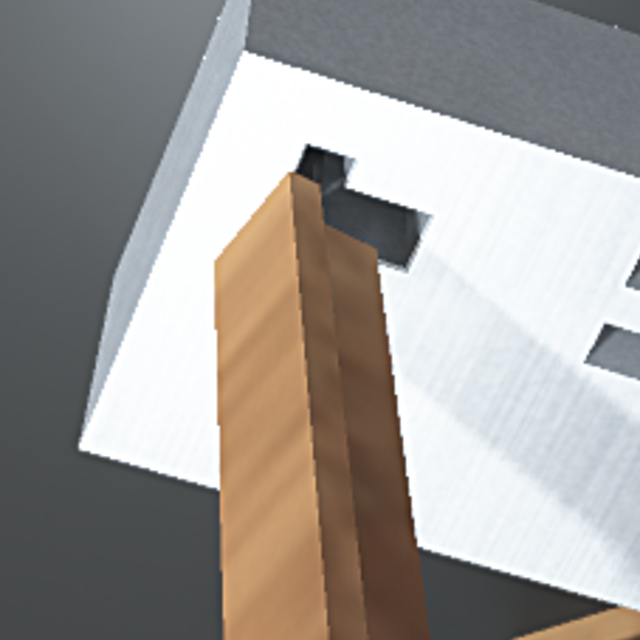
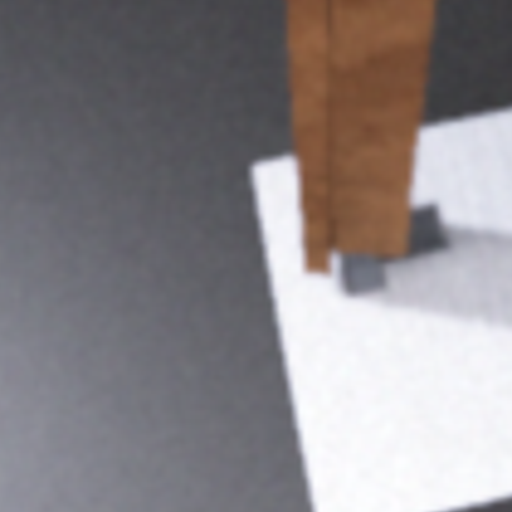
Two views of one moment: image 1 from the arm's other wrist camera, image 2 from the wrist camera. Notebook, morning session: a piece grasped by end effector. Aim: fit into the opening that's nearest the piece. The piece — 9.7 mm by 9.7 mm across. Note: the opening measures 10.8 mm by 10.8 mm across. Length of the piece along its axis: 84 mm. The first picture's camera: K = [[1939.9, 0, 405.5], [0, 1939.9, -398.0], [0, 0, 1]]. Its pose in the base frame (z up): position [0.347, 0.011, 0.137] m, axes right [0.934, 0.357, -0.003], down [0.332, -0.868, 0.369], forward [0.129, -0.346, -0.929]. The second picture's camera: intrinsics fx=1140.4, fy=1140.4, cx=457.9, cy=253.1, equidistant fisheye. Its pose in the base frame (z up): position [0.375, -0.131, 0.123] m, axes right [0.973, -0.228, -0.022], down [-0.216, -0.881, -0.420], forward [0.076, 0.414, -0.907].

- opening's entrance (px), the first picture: (351, 222)
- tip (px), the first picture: (305, 242)
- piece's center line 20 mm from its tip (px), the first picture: (325, 462)
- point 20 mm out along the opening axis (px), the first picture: (342, 427)
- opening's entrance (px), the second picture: (390, 235)
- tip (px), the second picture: (357, 233)
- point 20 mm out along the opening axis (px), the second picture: (373, 133)
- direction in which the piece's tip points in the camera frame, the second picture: [-0.09, 0.45, 0.89]
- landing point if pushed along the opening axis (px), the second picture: (360, 247)
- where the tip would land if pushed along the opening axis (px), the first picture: (307, 215)
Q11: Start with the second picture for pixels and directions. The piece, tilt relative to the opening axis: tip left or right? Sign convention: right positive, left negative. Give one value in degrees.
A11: -7
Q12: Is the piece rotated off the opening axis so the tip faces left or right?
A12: left
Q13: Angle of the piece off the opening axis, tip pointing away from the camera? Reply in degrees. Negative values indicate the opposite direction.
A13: -1
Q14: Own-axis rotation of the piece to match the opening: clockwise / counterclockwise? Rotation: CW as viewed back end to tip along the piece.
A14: counterclockwise
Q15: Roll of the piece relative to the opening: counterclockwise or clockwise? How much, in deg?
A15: 15 degrees clockwise
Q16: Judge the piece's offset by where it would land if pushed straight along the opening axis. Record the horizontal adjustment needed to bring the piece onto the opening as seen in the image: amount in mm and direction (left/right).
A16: 3 mm right
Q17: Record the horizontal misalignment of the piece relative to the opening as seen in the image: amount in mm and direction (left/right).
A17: 3 mm left
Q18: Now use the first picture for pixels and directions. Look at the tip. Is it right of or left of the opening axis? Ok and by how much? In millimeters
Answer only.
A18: 3 mm left
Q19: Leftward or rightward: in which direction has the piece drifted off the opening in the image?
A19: Leftward
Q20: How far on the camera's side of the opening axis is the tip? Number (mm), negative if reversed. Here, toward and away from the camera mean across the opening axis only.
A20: 0
